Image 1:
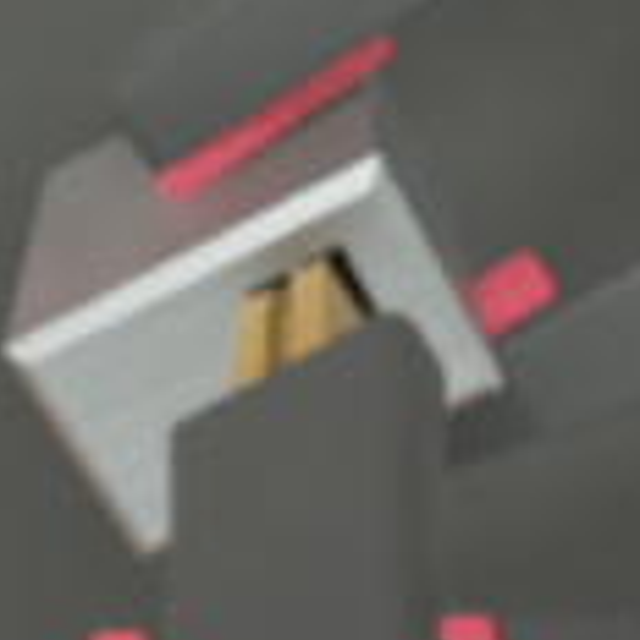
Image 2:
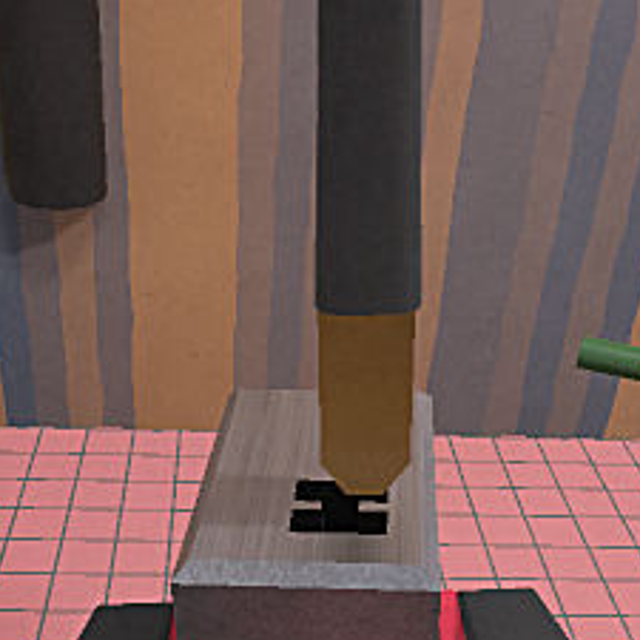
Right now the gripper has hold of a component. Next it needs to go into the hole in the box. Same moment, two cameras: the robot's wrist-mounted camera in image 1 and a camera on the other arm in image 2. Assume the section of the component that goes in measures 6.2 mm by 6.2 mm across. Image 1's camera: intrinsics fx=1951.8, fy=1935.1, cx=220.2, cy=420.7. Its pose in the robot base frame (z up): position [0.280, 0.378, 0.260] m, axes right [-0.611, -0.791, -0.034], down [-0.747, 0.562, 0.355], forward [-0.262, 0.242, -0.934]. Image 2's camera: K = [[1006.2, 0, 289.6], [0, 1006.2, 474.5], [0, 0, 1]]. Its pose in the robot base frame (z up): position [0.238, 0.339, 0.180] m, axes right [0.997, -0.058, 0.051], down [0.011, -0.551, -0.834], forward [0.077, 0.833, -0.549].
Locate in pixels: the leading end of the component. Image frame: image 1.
(306, 299)
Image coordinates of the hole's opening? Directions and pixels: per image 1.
(318, 310)
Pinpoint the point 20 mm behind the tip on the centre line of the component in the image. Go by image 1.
(304, 441)
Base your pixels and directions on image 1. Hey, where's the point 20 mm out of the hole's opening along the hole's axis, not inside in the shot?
(334, 445)
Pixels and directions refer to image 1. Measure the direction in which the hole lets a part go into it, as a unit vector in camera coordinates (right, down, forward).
[0.00, -0.44, 0.90]
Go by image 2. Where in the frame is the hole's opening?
(340, 506)
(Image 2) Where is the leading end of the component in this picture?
(364, 485)
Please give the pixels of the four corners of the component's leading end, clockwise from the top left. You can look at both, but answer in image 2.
(346, 477), (381, 477), (382, 494), (346, 495)
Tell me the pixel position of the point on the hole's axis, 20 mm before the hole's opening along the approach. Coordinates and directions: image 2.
(336, 245)
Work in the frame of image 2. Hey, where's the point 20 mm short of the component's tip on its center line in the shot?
(365, 213)
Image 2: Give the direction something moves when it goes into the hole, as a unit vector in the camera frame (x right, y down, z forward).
[0.04, 0.85, 0.53]
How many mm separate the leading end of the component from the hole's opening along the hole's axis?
2 mm
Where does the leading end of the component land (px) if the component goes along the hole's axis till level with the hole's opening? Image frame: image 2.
(364, 505)
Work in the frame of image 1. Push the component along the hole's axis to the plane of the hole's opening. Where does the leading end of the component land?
(305, 289)
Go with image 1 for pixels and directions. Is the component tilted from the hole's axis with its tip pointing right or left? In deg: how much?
2° right
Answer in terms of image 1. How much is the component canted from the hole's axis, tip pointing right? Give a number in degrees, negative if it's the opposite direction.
2
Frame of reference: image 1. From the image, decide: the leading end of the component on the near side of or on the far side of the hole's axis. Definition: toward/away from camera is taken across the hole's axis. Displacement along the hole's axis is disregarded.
Near side
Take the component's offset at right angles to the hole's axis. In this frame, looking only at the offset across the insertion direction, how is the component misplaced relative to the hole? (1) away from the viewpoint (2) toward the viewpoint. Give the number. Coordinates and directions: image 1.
2
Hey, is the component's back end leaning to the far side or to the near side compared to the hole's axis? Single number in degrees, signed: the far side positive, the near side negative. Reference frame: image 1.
1
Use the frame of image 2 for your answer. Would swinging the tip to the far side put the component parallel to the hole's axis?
Yes
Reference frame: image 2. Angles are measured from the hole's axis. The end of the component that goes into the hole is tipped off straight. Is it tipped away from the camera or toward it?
toward
